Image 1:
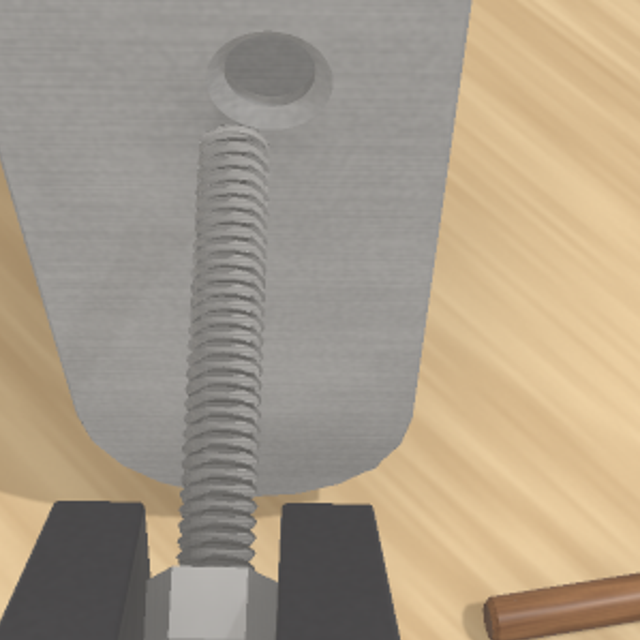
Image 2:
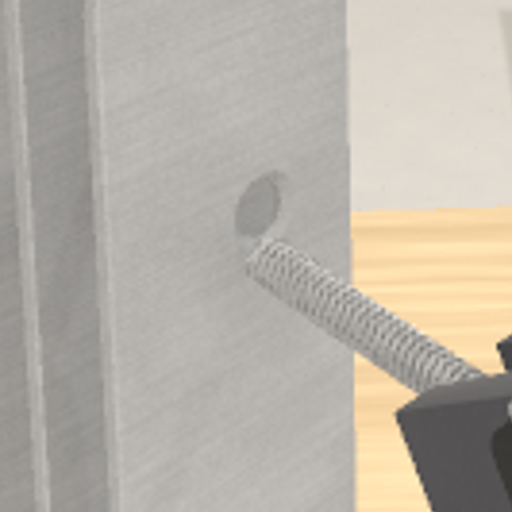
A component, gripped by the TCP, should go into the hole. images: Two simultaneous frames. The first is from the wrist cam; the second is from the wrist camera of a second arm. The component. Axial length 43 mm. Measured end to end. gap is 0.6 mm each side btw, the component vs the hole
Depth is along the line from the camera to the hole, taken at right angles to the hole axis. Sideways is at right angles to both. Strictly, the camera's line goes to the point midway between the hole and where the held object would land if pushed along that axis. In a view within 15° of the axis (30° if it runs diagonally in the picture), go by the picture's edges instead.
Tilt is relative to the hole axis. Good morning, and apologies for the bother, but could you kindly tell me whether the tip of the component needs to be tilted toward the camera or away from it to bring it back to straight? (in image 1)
Away
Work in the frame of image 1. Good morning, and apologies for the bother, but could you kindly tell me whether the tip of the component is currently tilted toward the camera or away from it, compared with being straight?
Toward
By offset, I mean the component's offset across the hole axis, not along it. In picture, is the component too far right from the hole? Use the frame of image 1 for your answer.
No
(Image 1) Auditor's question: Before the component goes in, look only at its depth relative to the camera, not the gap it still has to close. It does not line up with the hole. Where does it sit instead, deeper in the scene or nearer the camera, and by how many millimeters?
Deeper in the scene, 4 mm
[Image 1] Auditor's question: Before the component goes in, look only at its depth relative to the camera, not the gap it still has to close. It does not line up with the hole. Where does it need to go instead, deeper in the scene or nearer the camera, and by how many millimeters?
Nearer the camera, 4 mm
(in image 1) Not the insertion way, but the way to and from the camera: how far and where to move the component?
4 mm closer to the camera
